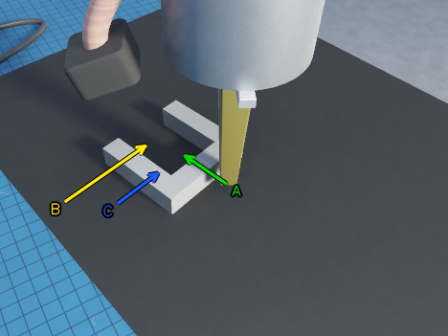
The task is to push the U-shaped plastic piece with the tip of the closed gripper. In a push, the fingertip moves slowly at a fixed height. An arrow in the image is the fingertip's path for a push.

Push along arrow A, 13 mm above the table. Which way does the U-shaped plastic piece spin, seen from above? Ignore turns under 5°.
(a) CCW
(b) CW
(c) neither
c
